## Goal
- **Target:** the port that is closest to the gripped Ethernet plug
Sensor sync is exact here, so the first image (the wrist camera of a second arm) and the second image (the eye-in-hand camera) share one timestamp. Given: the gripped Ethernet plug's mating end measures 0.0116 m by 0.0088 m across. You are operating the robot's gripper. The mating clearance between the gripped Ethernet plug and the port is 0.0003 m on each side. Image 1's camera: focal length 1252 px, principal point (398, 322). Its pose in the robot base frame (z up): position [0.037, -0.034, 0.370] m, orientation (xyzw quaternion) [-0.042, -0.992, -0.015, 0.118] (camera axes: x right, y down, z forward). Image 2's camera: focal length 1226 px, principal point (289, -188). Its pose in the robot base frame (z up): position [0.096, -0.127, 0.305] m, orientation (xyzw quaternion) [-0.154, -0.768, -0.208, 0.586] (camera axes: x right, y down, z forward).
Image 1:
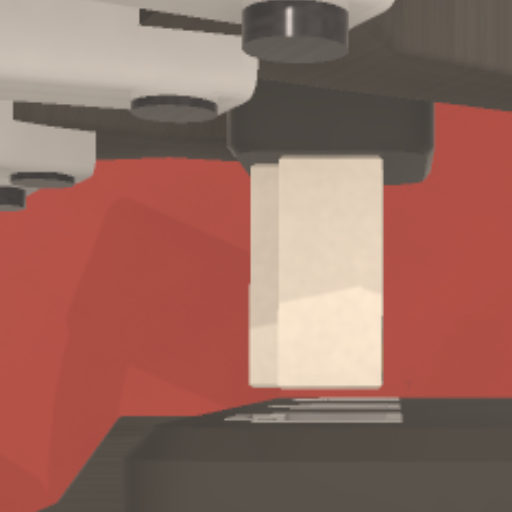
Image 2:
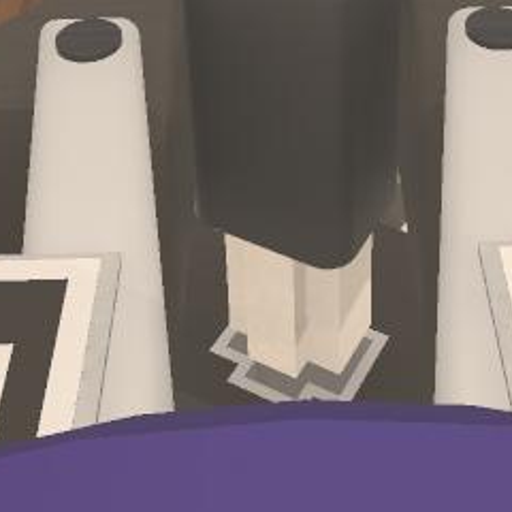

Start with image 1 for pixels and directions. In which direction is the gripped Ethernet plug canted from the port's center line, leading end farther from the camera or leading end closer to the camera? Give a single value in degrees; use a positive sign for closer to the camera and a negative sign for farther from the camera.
0
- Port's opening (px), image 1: (332, 417)
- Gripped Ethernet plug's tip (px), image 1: (334, 387)
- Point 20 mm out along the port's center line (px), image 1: (333, 126)
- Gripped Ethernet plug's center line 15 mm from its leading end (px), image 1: (335, 169)
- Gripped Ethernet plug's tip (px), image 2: (300, 327)
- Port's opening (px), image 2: (299, 343)
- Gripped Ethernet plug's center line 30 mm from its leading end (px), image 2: (294, 64)
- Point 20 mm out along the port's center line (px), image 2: (294, 176)
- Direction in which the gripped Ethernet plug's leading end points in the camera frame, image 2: [0.02, 0.92, 0.40]
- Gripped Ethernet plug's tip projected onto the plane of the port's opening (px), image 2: (301, 343)
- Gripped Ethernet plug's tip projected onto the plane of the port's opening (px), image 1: (334, 417)
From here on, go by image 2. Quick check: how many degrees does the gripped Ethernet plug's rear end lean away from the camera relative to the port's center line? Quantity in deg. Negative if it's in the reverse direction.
0
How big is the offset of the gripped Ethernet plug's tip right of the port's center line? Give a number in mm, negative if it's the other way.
0
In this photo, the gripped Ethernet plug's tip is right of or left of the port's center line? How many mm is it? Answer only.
0 mm
